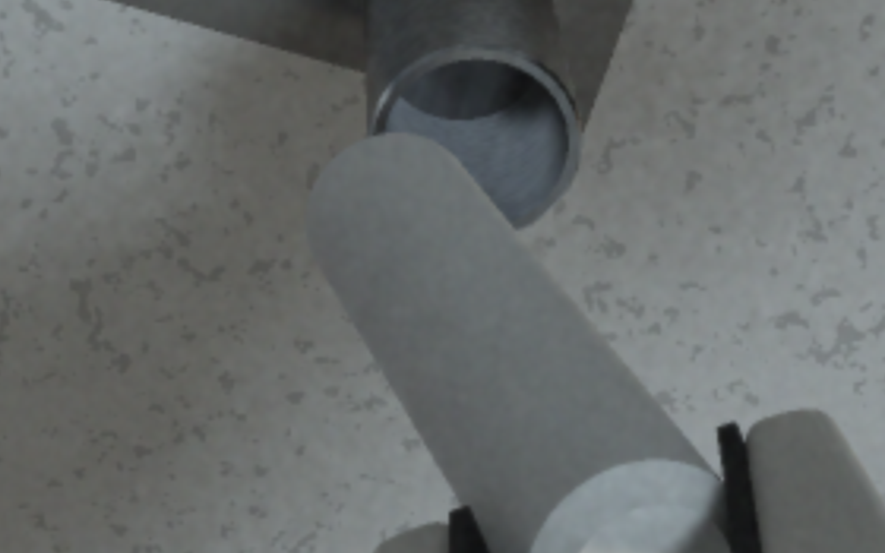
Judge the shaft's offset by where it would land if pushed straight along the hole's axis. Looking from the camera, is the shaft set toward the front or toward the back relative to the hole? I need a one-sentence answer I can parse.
It is set toward the back.
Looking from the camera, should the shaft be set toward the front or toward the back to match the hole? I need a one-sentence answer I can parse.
It should be set toward the front.
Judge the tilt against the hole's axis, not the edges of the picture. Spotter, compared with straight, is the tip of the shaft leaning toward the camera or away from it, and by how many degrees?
Away from the camera, 4°
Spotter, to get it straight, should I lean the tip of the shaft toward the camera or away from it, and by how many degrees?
Toward the camera, 4°
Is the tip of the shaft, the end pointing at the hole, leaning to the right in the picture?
No
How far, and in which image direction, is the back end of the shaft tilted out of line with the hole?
13° to the right
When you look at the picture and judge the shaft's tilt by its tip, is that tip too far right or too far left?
The tip is too far left.
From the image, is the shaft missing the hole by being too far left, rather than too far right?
Yes
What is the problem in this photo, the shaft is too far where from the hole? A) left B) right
A
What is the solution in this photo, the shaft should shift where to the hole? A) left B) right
B
